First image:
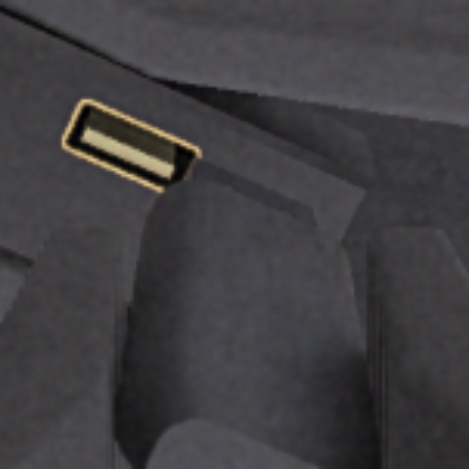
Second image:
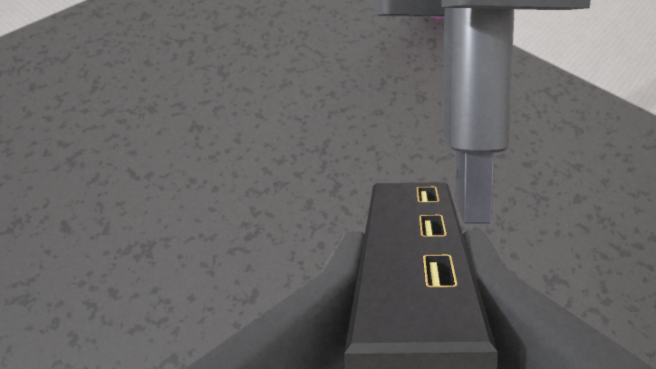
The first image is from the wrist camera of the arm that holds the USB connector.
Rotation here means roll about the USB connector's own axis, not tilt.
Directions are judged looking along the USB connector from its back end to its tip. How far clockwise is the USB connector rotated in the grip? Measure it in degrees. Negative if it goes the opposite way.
25
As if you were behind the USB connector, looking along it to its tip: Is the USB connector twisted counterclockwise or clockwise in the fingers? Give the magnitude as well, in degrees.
clockwise, 25°
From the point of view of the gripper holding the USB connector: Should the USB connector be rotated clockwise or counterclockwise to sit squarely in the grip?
counterclockwise
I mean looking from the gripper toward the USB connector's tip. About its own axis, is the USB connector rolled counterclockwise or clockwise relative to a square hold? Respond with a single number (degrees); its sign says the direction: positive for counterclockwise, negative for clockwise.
-25
